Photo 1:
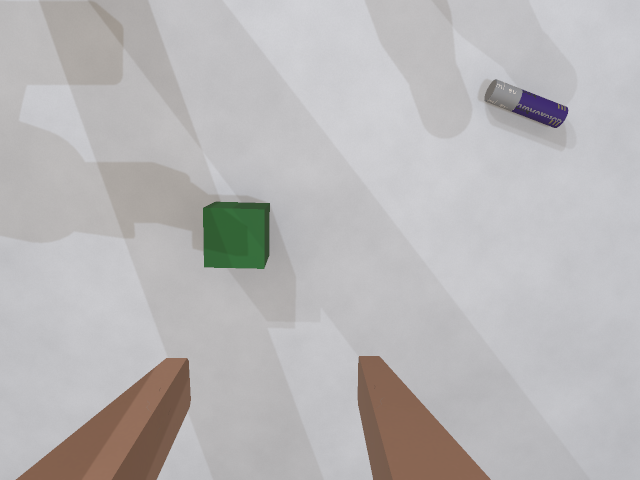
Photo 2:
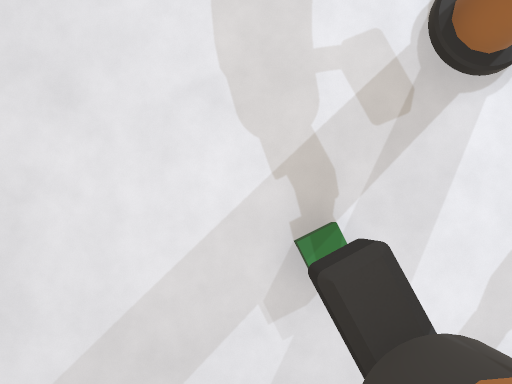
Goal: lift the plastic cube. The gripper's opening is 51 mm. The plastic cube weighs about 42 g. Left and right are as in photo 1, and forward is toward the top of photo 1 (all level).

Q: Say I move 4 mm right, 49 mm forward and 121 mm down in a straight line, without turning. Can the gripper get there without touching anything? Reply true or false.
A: true
